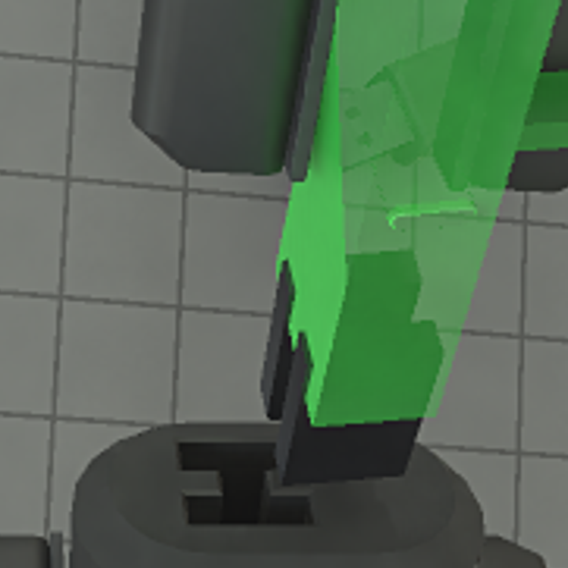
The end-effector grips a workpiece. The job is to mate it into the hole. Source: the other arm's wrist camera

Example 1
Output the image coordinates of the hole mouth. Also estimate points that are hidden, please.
(245, 479)

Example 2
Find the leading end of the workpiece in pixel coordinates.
(329, 432)

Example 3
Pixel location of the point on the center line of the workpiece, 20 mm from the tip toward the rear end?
(385, 208)

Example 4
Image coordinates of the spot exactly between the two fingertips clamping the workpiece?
(369, 169)

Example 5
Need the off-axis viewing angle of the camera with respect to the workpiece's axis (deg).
35 deg

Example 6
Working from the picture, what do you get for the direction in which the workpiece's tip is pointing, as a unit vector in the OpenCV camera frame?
[0.03, 0.56, 0.83]

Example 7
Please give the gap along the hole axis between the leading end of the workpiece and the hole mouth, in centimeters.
0.36 cm

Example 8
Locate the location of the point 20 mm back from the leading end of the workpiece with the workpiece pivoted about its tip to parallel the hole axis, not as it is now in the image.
(382, 142)

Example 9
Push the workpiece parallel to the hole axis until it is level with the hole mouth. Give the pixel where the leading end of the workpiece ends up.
(321, 476)

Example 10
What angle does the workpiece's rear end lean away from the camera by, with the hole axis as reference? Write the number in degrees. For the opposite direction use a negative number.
-15

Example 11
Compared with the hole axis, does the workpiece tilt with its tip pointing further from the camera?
Yes

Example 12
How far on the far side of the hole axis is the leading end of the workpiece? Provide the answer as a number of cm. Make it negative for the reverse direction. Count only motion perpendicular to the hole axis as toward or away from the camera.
0.14

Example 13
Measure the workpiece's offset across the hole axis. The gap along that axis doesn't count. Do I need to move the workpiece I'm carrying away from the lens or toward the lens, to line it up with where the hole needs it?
I need to move it toward the lens.

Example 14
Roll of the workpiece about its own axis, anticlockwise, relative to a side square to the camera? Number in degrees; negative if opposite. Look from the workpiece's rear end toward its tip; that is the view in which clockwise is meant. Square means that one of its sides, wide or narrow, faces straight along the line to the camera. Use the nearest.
23

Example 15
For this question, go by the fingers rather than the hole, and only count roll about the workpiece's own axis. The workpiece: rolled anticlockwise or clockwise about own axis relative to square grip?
Anticlockwise

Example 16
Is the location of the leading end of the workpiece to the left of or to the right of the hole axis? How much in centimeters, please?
Right, 0.46 cm

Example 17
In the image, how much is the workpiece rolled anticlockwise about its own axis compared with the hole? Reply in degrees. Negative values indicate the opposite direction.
4

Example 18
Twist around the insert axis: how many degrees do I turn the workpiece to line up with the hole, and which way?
4°, clockwise
